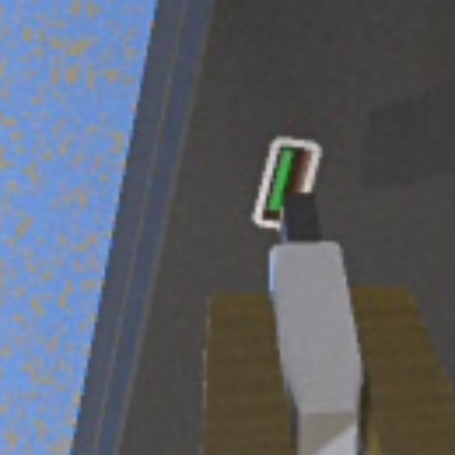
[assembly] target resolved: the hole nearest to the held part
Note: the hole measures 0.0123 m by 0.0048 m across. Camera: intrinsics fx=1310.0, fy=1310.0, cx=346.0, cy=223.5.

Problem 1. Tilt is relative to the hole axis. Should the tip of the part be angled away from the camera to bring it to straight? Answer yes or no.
yes

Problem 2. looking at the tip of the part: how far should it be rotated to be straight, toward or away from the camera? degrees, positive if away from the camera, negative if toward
+3.6°

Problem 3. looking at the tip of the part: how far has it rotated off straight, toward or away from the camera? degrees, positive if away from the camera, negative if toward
-3.6°

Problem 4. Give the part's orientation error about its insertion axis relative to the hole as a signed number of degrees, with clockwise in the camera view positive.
-13.5°

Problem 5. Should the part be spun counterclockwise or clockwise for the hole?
Clockwise

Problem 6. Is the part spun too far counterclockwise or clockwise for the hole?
Counterclockwise
